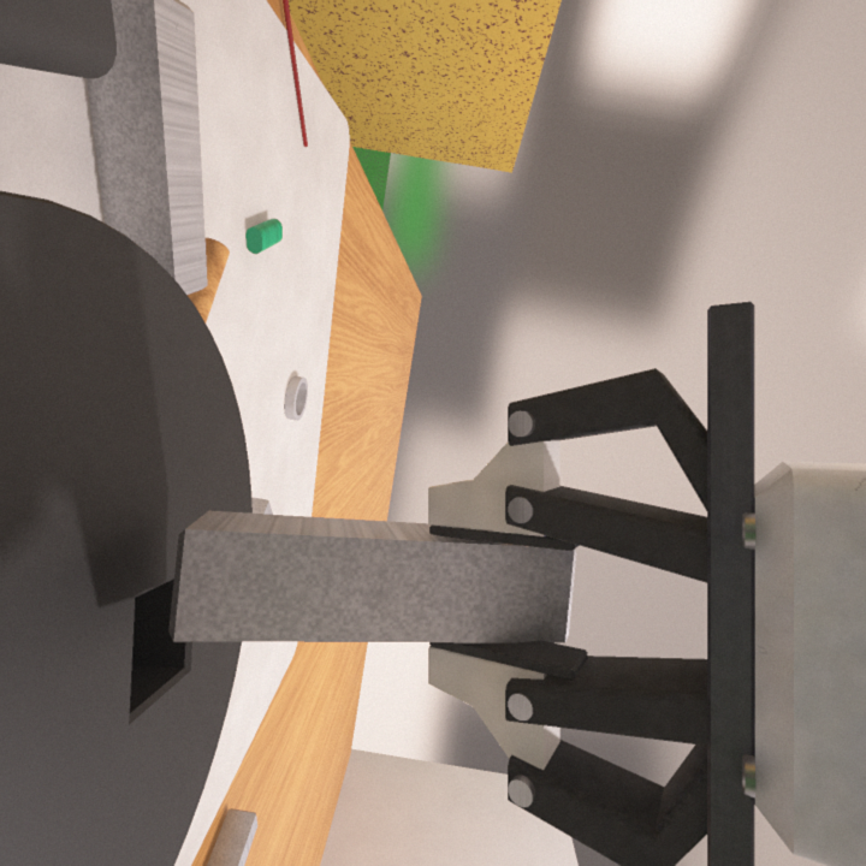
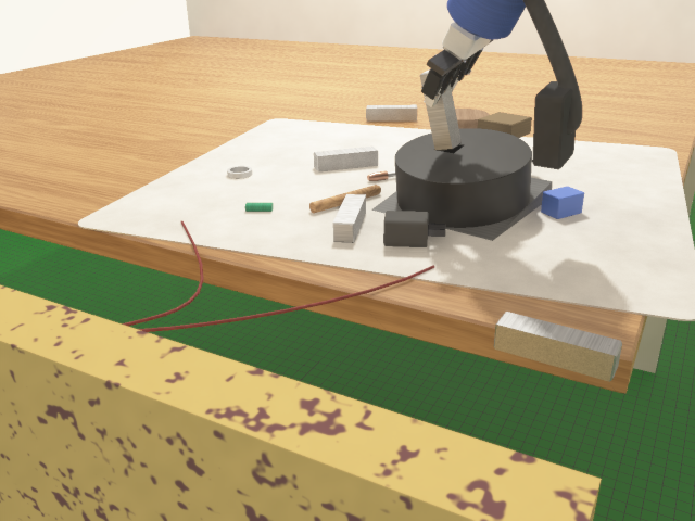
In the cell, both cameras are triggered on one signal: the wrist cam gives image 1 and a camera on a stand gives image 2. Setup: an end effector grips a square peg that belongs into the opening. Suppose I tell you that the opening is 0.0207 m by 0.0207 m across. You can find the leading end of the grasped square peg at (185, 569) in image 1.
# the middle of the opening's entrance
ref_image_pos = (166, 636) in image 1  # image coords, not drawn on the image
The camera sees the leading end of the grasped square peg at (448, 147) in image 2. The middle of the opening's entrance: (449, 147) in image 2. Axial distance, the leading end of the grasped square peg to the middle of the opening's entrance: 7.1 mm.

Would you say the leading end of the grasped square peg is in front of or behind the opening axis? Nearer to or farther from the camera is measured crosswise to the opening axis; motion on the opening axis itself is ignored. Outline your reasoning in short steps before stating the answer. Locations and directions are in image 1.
Image 1: tip at (185, 569), opening at (166, 636)
Image 2: tip at (448, 147), opening at (449, 147)
Let g be the gap along the axis, d the offset away from image 1's camera, and s the offset downward in image 1
s ≈ -12.1 mm
In image 1 it looks 0.9 mm out along the axis: 0.9 g + 0.43 d + 0.02 s = 0.9
In image 2 it looks -0.7 mm across the axis (right is positive): -0.68 d + 0.73 s = -0.7
Solving: g = 7.0 mm, d = -12.0 mm
Answer: In front

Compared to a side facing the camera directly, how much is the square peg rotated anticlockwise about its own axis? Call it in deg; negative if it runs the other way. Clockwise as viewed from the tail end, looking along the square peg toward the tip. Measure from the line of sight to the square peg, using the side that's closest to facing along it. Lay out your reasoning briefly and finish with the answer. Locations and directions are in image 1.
Across its tip, its midline runs from (181, 614) to (190, 525)
Square to the camera, that would run from (178, 616) to (193, 524)
So it's rolled about 16° anticlockwise
Answer: 16

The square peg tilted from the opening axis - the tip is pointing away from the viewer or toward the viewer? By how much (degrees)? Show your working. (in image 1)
If it were straight, the square peg would be seen about 65° from end-on
It's seen about 79° from end-on
Its tail end leans 79 - 65 = 14° away from the viewer, so its tip points toward the viewer
Answer: Toward, 14°

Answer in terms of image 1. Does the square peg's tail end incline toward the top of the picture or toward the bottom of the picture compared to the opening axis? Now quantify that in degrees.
0°

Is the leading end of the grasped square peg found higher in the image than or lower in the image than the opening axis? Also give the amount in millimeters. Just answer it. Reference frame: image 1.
Higher, 12.1 mm

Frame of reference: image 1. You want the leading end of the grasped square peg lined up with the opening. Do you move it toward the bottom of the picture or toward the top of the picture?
Down
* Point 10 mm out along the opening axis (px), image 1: (216, 638)
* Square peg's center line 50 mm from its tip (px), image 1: (449, 578)
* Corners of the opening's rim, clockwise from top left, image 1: (138, 598), (193, 571), (189, 667), (132, 716)
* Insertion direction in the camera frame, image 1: [-1.00, -0.03, 0.00]
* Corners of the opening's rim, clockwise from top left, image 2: (434, 149), (445, 141), (463, 145), (453, 152)
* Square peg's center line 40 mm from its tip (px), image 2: (440, 106)
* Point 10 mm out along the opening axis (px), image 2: (449, 137)
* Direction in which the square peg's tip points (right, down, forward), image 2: [0.25, 0.91, 0.34]
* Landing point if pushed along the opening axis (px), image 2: (448, 154)
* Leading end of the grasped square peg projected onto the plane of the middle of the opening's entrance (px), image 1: (146, 568)

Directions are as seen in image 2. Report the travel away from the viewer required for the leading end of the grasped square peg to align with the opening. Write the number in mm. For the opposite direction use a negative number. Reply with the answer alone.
17.1
